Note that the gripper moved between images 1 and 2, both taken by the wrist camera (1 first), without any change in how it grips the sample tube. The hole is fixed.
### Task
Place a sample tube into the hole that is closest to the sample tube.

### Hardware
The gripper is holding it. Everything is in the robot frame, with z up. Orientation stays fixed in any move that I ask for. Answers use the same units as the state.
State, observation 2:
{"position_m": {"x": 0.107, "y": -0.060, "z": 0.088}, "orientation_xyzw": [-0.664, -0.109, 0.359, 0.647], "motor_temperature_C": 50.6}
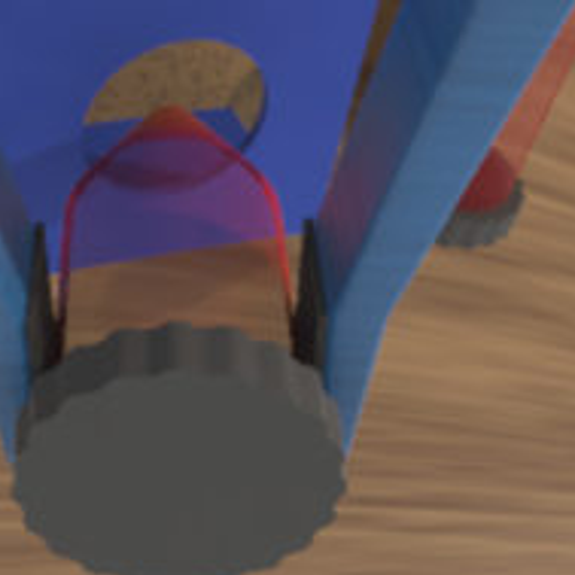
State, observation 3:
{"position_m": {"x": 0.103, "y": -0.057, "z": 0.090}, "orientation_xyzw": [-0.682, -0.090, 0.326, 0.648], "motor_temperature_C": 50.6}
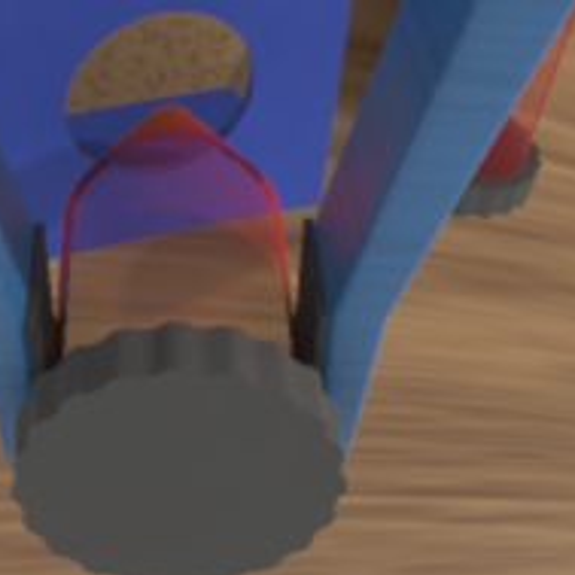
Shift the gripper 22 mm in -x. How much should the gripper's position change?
{"x": -0.022, "y": 0.000, "z": 0.000}
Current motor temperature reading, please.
50.6 C
